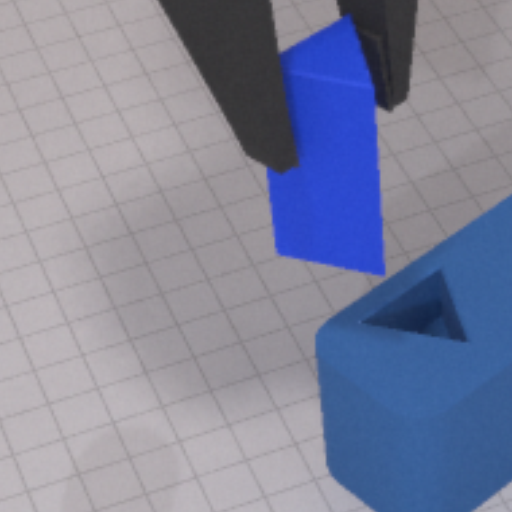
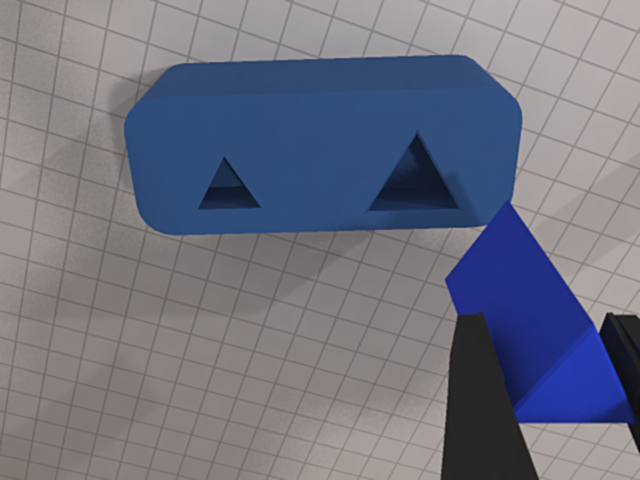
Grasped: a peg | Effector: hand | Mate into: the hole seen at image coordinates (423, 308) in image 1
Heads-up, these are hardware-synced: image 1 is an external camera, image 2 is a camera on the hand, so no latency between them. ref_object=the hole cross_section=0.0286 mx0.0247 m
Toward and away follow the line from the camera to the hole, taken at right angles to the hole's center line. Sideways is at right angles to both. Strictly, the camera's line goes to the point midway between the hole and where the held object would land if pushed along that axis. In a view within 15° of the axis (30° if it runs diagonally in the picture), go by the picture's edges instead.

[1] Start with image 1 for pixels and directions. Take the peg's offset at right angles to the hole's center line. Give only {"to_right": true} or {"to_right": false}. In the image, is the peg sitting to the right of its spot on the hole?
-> {"to_right": false}

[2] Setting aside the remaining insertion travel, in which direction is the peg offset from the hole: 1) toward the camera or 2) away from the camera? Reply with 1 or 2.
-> 1

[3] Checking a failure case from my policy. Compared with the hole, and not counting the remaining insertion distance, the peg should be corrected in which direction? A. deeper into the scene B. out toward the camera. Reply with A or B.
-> A

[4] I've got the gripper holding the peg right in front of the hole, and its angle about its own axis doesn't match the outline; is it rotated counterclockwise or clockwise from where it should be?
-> It's rotated 2° clockwise from where it should be.

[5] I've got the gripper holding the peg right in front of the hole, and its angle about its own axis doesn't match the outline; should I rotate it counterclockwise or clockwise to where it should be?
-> Rotate it 2° counterclockwise.

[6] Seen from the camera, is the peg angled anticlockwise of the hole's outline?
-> No
